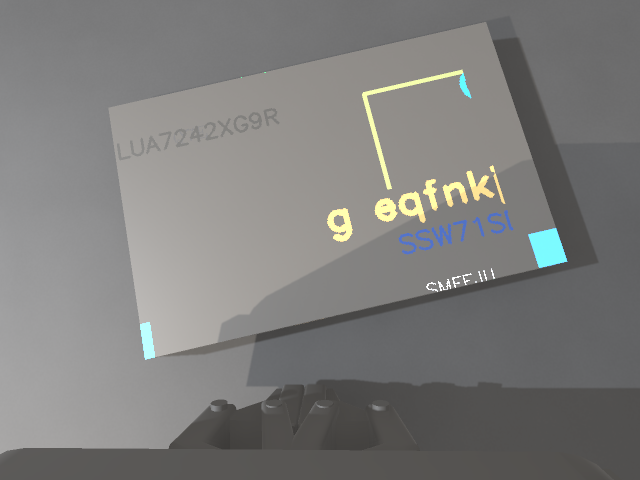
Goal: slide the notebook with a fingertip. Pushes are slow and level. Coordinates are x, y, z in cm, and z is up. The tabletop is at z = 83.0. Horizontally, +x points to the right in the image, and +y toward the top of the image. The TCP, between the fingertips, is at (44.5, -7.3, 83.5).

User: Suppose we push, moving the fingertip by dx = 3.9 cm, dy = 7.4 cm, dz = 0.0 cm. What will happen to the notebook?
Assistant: It slides, and turns counterclockwise by about 20° (seen from above).
